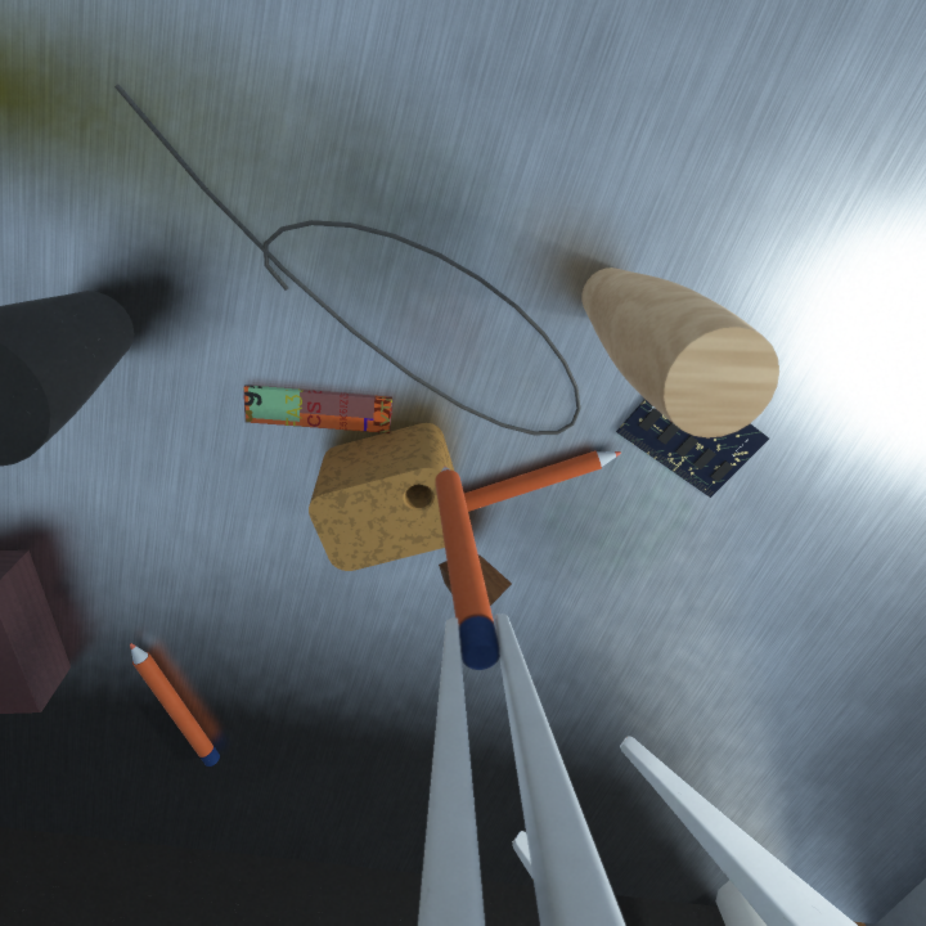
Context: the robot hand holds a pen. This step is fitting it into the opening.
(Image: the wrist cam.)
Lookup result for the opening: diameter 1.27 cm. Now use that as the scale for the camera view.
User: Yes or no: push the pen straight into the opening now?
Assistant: No. Swing the pen's tail end 3° left, pivoting on its leading end. Shift the pen 12 mm left and 23 mm to the far side. Then slide it straight in.
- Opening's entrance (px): [418, 497]
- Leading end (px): [445, 467]
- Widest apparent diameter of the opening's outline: 27 px
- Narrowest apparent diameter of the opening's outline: 23 px
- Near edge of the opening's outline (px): [418, 485]
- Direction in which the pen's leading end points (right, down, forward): [-0.11, -0.44, 0.89]
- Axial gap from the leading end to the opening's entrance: 16 mm
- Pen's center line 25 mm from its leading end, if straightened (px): [447, 497]
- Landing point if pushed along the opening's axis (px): [443, 450]
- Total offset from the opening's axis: 26 mm
